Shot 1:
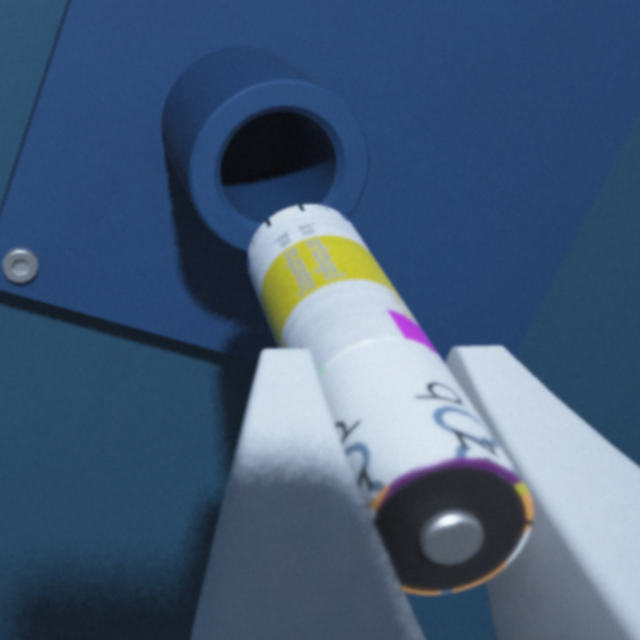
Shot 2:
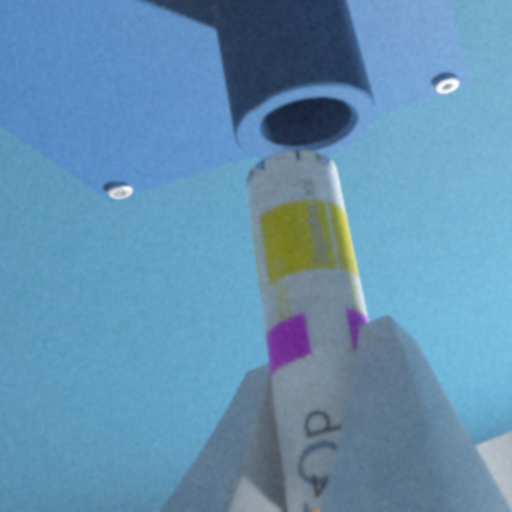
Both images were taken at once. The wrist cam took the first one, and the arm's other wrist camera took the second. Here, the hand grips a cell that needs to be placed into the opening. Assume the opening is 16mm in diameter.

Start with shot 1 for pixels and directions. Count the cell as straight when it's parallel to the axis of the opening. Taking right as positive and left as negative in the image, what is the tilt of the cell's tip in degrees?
2°
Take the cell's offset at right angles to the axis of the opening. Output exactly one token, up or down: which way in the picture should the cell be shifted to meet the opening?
up
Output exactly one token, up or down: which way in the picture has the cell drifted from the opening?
down
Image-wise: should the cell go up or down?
Up
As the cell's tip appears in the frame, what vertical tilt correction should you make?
Tip tilted down
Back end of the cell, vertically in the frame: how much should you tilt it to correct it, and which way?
6°, up
